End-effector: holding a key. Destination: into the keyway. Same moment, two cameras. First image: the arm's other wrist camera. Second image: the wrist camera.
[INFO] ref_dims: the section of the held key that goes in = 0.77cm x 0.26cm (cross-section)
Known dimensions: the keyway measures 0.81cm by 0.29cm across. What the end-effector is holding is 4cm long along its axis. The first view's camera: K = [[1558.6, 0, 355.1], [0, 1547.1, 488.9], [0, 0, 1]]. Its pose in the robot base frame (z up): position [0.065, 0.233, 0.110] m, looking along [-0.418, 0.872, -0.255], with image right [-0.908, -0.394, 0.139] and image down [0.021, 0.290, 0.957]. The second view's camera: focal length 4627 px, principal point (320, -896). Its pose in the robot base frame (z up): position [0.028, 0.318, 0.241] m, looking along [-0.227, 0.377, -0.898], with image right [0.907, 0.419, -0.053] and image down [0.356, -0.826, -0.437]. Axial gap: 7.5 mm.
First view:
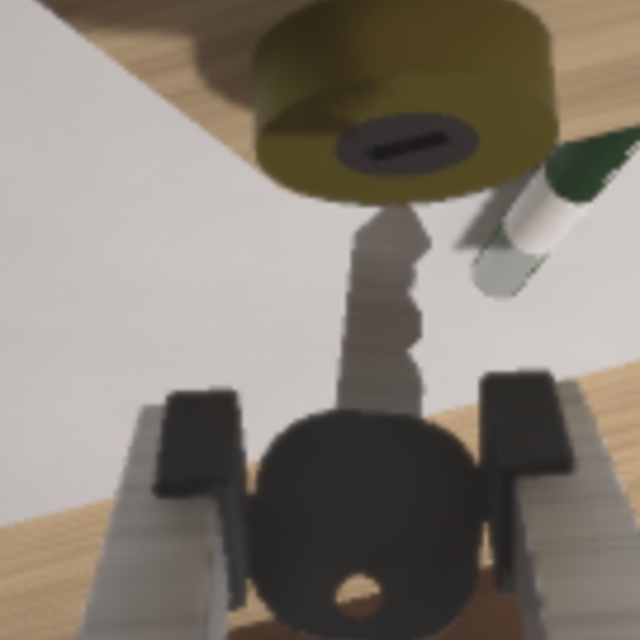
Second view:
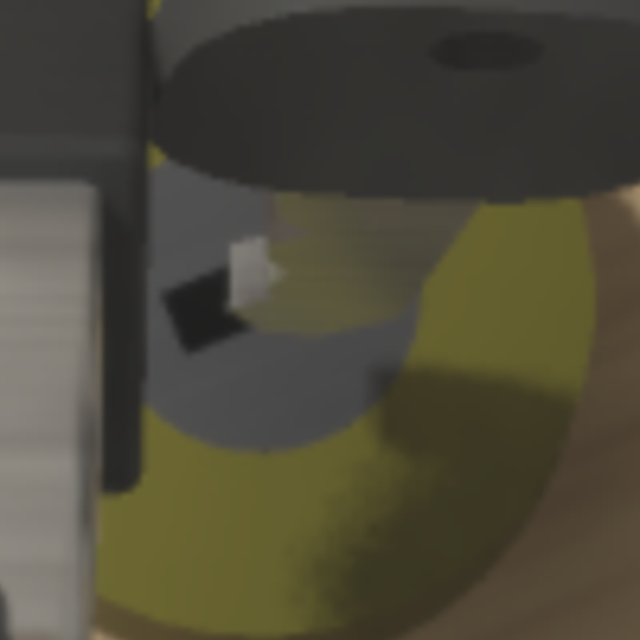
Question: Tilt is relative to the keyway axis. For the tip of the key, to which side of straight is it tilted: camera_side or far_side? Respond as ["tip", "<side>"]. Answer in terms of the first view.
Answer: ["tip", "camera_side"]
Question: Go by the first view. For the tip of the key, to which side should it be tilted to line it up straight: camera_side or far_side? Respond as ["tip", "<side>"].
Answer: ["tip", "far_side"]
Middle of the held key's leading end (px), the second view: (291, 302)
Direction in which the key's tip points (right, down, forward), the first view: [0.10, -0.98, 0.17]
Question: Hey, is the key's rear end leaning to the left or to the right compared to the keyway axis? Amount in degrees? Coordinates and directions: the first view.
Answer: 9.4° left
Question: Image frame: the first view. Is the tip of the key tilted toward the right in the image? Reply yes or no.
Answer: yes
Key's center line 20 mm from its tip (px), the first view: (377, 422)
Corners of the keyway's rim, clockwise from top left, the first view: (361, 150), (441, 130), (452, 142), (373, 161)
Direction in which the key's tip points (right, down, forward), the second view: [-0.19, 0.51, 0.84]
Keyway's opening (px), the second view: (259, 288)
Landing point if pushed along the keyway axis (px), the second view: (287, 345)
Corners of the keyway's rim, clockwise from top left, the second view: (159, 293), (333, 220), (360, 282), (185, 357)
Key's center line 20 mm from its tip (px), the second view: (391, 147)
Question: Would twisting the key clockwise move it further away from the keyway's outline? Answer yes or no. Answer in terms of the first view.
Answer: Yes
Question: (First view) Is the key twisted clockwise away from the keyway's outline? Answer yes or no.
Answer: Yes
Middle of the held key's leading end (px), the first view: (399, 210)
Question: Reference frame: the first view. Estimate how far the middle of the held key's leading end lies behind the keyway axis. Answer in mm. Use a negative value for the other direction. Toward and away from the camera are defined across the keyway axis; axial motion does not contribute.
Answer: -2
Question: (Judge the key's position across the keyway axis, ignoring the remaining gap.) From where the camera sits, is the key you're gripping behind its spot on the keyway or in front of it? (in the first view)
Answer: In front
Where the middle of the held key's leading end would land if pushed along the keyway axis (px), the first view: (394, 135)
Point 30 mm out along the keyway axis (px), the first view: (428, 453)
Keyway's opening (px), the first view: (406, 146)
